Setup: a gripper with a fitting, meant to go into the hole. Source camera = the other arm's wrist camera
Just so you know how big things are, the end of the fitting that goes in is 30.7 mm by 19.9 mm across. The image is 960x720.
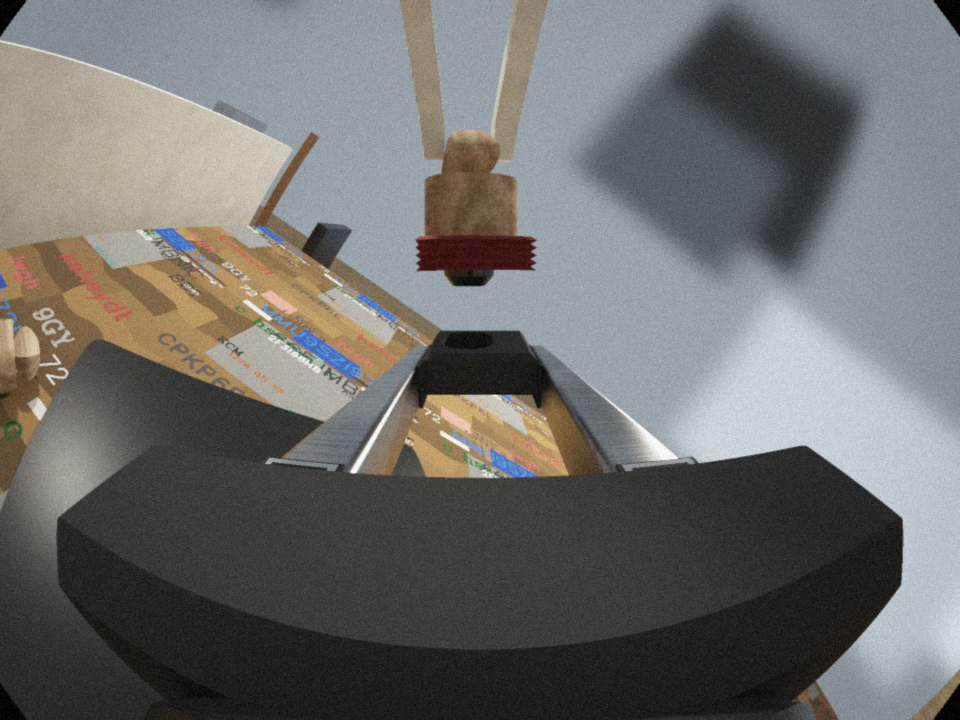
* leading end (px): x=468, y=284
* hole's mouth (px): x=468, y=339
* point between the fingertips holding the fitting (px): x=467, y=159
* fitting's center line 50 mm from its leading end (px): x=467, y=169
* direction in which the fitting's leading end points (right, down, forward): [0.00, 0.96, 0.28]
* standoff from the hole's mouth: 23.4 mm
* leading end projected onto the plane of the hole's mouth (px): x=468, y=338

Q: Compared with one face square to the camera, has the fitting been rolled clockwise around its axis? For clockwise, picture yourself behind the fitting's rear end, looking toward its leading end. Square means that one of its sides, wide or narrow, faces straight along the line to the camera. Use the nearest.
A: no

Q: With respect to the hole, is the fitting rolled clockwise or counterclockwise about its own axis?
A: counterclockwise

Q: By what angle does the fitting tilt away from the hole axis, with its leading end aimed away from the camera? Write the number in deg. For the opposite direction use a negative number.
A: 0
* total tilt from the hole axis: 0°
